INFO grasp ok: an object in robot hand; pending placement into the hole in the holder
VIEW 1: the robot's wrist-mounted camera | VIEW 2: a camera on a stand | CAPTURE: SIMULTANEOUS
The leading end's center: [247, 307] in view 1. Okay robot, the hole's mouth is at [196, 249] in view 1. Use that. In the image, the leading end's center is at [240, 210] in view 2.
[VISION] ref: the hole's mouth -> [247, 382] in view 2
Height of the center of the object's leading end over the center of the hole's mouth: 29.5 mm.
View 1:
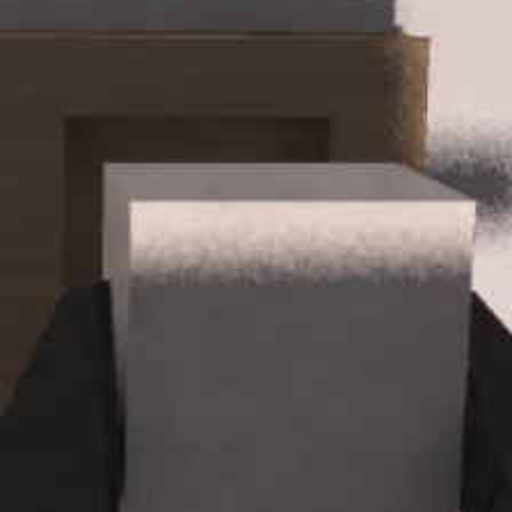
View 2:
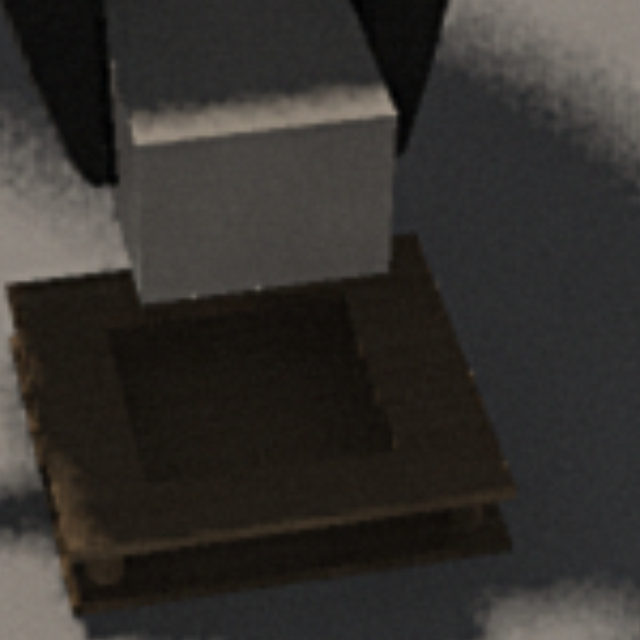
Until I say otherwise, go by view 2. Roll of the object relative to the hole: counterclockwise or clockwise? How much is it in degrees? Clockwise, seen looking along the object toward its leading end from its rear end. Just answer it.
0 deg

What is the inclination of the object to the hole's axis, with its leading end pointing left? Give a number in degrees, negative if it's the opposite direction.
0

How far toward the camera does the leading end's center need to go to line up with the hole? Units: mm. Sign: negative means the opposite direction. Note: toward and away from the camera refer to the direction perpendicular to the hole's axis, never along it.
0.2

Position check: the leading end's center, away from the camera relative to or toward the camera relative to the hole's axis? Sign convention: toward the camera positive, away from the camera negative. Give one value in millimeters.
-0.2
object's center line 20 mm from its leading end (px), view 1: [287, 357]
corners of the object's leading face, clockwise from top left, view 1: [104, 162], [397, 163], [384, 447], [99, 449]
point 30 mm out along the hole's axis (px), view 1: [239, 305]
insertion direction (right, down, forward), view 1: [-0.05, -0.15, 0.99]
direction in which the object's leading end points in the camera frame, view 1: [-0.05, -0.15, 0.99]
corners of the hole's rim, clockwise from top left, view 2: [102, 318], [340, 287], [399, 449], [146, 485]
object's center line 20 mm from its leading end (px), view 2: [240, 83]
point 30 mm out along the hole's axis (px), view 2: [248, 209]
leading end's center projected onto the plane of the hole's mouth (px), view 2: [240, 381]
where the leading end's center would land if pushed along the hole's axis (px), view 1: [203, 253]
